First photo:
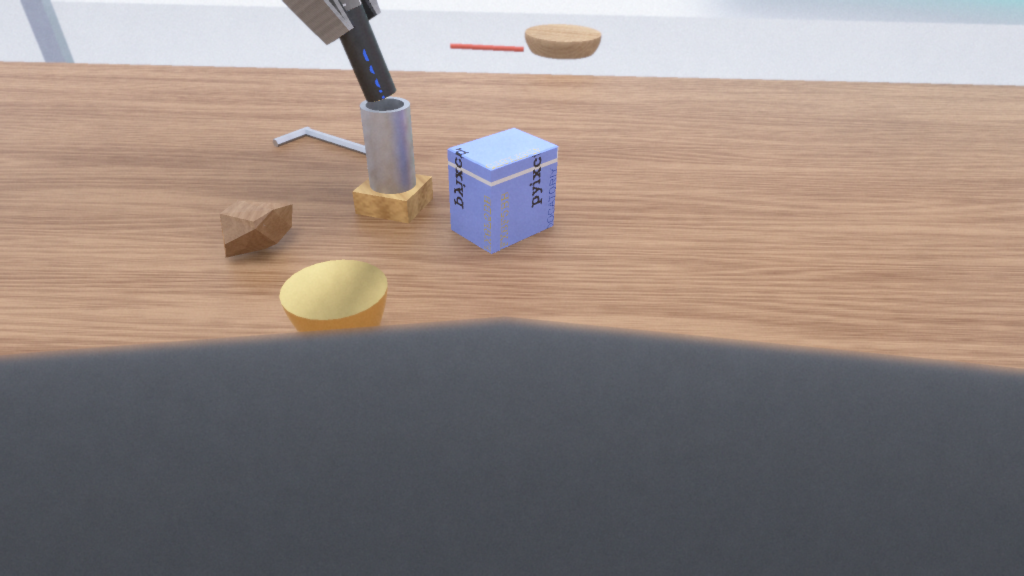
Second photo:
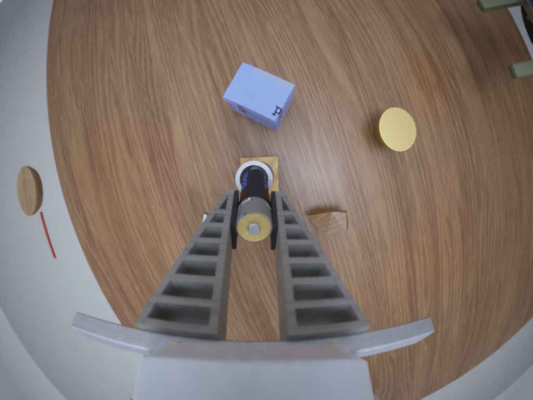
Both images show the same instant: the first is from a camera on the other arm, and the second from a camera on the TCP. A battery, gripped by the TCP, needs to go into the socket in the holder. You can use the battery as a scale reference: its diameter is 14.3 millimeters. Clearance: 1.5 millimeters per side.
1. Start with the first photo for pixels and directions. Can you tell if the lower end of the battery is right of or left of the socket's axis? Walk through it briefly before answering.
Tip at (381,96), socket at (384,104)
Gap along the axis ≈ 4.0 mm
Pushed straight in, it lands at (382,105)
Its miss has a component of 2.2 px left
Scale that way ≈ 2.25 px/mm
Offset = 2.2 / 2.25 = 1.0 mm
=> left
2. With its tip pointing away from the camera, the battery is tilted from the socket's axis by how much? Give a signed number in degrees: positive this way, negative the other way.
-5
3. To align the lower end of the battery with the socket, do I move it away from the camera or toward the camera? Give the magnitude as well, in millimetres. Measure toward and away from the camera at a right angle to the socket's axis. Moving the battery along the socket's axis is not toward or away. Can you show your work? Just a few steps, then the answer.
Tip at (381,96), socket at (384,104)
Gap along the axis ≈ 4.0 mm
Pushed straight in, it lands at (382,105)
Its miss has a component of 0.5 px toward the camera
Scale that way ≈ 0.73 px/mm
Offset = 0.5 / 0.73 = 0.7 mm
=> away, 0.7 mm
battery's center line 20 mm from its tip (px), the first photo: (363,51)
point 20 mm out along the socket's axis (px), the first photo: (380,58)
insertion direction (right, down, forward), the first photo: [-0.02, 0.82, 0.58]
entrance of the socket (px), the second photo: (253,179)
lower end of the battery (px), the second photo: (255,180)
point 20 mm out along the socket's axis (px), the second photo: (249,182)
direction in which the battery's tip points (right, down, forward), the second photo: [-0.04, -0.44, 0.90]
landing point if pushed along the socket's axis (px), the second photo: (255,180)
